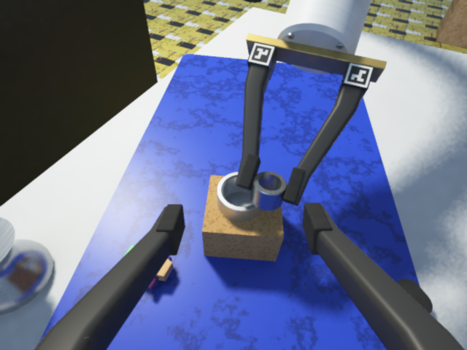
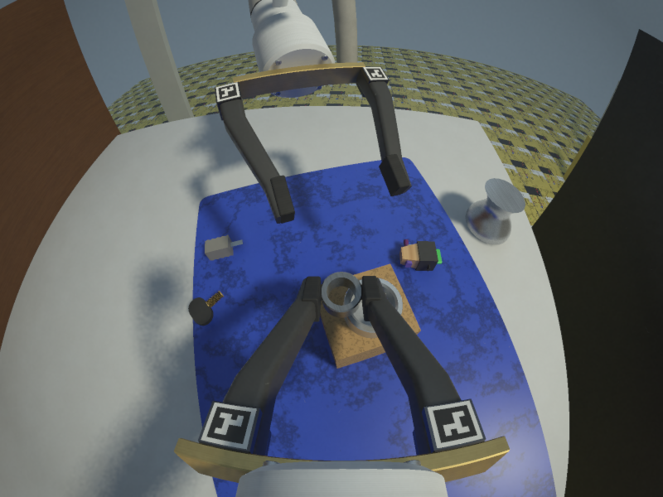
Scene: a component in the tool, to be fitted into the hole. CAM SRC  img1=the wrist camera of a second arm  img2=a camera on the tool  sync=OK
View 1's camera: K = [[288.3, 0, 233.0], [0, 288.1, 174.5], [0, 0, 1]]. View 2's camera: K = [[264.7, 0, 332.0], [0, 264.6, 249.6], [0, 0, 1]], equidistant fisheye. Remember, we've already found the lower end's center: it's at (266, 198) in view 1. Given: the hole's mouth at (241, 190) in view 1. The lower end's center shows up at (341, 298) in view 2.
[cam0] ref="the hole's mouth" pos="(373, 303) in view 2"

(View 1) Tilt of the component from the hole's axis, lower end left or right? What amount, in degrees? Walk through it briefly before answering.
Lower end at (266, 198)
10 mm back along its center line: (268, 188)
If it were straight, that would be at (268, 189)
The difference has a component of 0.4 px right
At about 1.44 px/mm, that's 0.4 / 1.44 = 0.3 mm
Its back end leans asin(0.3 / 10) = 2° that way, so its lower end points left
Answer: 2° left

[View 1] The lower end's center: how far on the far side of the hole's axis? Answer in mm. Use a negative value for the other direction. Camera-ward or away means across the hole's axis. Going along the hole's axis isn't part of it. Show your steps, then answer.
View 1: lower end at (266, 198), hole at (241, 190)
View 2: lower end at (341, 298), hole at (373, 303)
Let g be the gap along the axis, d the offset away from view 1's camera, and s the offset to the right in view 1
s ≈ 19.0 mm
In view 1 it looks -4.2 mm out along the axis: 0.62 g + 0.78 d - 0.06 s = -4.2
In view 2 it looks -2.6 mm out along the axis: 0.38 g - 0.8 d - 0.47 s = -2.6
Solving: g = 3.1 mm, d = -6.4 mm
Answer: -6.4

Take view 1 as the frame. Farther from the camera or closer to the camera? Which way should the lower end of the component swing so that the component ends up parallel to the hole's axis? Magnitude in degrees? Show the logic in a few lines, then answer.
Lower end at (266, 198)
10 mm back along its center line: (268, 188)
If it were straight, that would be at (268, 189)
The difference has a component of 1.3 px farther from the camera
At about 1.11 px/mm, that's 1.3 / 1.11 = 1.2 mm
Its back end leans asin(1.2 / 10) = 7° that way, so its lower end points closer to the camera
Answer: 7° farther

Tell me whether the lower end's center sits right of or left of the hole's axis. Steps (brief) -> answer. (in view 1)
Lower end at (266, 198), hole at (241, 190)
Gap along the axis ≈ 3.1 mm
Pushed straight in, it lands at (265, 200)
Its miss has a component of 25.7 px right
Scale that way ≈ 1.35 px/mm
Offset = 25.7 / 1.35 = 19.0 mm
Answer: right
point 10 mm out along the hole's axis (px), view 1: (242, 181)
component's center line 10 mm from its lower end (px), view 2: (341, 294)
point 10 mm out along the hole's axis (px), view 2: (375, 297)
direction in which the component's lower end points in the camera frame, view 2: [0.03, 0.44, 0.90]
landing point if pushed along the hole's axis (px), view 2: (341, 300)

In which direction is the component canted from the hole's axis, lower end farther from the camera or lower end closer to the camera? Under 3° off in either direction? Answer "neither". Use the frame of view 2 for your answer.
farther

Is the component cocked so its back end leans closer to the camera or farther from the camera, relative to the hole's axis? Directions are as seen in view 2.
closer
